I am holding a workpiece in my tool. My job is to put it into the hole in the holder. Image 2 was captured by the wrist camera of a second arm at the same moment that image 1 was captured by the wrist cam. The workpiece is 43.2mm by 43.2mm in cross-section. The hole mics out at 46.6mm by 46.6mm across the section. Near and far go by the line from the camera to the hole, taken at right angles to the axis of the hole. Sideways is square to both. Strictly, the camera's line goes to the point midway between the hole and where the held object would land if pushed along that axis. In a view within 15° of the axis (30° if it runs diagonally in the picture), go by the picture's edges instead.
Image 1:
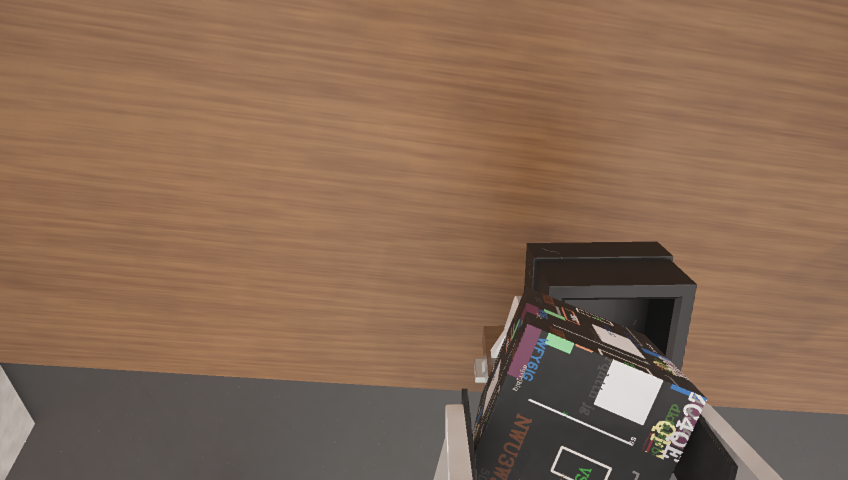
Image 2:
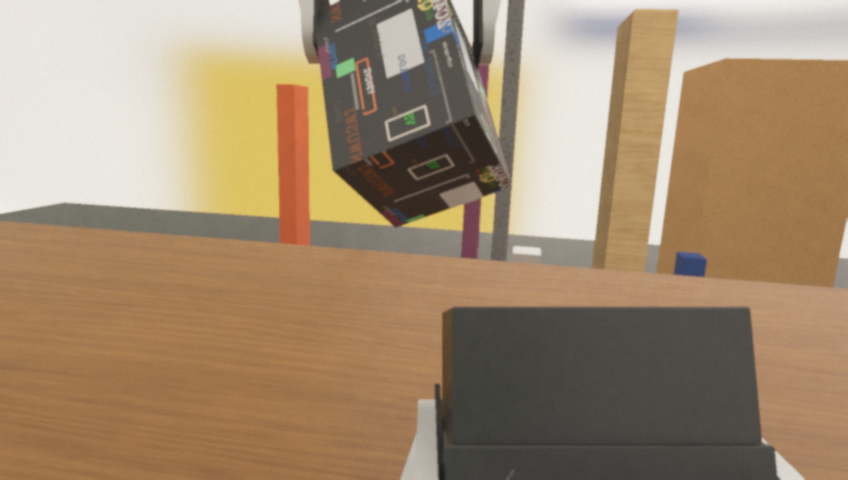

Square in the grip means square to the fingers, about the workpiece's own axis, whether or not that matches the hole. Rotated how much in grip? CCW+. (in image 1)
-22°
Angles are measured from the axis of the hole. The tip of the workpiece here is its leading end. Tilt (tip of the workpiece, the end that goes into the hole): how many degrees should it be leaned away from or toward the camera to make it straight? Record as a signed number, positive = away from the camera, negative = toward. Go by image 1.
-20°
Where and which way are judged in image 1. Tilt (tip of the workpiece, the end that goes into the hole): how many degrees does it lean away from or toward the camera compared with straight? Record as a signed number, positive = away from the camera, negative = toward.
20°
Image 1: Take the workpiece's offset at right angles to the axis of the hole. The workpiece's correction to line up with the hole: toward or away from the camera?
Away
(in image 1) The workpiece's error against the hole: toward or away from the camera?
Toward
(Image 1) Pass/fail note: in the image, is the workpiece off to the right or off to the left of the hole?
Off to the left
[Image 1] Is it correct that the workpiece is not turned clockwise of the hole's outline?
No
